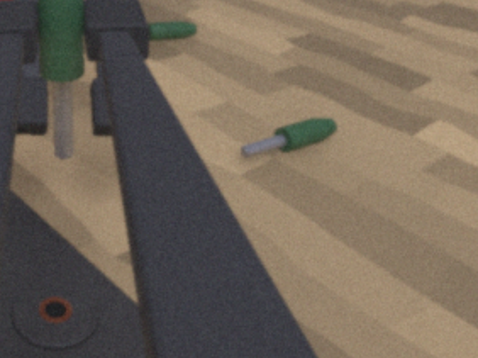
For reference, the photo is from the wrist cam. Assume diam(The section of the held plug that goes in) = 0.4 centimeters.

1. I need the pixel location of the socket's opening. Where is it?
[55, 309]

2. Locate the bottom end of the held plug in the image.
[64, 156]

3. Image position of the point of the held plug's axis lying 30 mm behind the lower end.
[60, 13]

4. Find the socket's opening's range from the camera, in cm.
15.1 cm

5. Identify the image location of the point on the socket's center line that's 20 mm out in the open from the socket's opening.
[59, 221]

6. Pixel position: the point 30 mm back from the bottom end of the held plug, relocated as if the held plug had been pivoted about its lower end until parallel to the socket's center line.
[70, 15]

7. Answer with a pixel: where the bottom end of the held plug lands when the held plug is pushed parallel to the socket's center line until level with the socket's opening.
[59, 268]

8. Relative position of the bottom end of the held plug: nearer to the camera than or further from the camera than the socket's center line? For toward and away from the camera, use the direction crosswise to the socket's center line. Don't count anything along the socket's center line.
further

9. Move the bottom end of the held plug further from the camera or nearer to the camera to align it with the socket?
nearer

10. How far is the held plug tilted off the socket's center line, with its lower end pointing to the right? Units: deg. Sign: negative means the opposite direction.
4

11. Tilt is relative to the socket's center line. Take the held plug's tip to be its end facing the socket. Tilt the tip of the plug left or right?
Left
